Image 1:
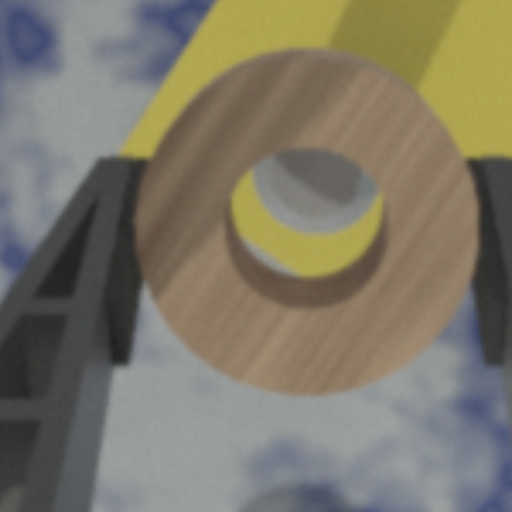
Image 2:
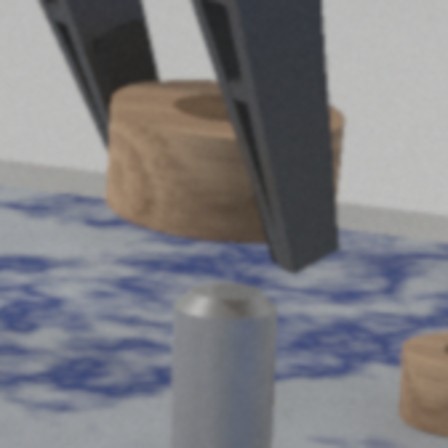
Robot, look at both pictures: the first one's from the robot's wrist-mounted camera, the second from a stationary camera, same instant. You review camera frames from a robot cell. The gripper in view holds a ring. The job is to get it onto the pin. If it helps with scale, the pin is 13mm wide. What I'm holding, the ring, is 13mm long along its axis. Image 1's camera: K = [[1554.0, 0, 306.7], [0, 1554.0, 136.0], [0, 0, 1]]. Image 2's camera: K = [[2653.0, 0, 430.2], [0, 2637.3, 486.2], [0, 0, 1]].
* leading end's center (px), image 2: (221, 209)
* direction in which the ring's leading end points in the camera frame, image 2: [-0.11, 0.92, 0.37]
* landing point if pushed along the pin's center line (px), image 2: (218, 292)
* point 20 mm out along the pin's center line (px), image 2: (231, 133)
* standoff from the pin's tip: 10.5 mm
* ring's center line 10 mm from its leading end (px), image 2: (227, 131)
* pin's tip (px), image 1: (315, 172)
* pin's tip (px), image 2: (226, 291)
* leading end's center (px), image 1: (307, 203)
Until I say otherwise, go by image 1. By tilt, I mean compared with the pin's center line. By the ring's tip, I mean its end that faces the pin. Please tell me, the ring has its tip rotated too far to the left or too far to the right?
Too far to the left.
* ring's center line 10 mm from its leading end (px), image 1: (307, 222)
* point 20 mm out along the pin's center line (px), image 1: (295, 205)
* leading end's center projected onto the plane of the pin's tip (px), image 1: (316, 186)
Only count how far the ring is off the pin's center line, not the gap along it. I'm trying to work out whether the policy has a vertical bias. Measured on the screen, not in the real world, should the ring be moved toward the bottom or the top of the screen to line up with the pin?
Top
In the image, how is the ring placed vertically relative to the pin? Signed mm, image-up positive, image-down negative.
-1.3 mm
